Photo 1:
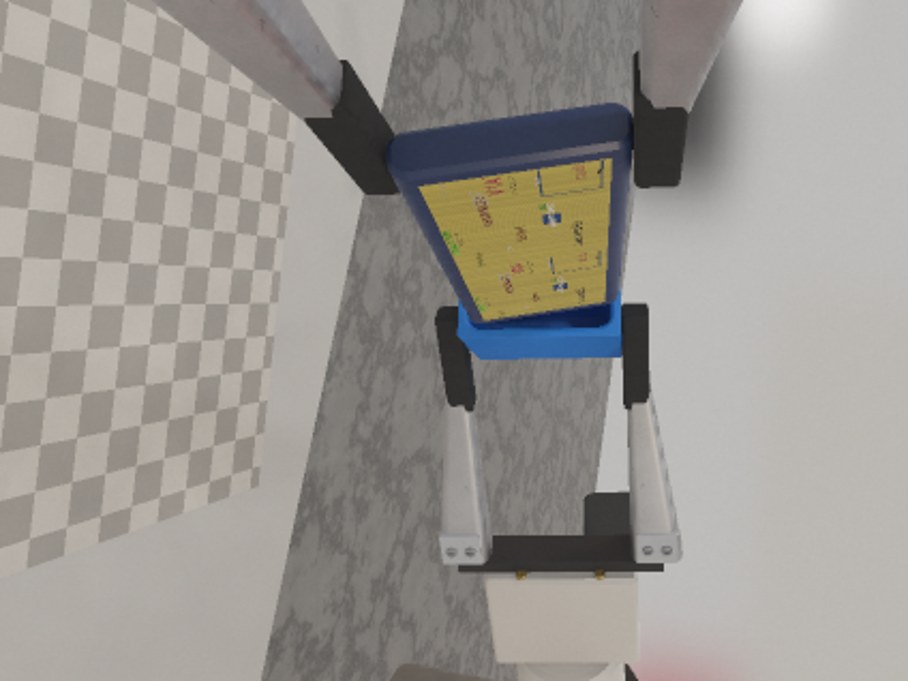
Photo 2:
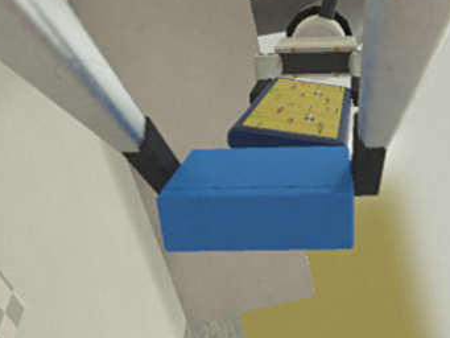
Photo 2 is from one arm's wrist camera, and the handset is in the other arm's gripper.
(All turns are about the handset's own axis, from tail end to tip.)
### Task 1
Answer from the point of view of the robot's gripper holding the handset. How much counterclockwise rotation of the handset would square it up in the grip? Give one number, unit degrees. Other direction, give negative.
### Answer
-9
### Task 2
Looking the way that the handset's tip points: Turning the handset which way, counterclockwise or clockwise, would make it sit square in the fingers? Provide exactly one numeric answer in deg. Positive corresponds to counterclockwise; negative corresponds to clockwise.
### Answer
-9
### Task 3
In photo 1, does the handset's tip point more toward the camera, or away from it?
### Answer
away
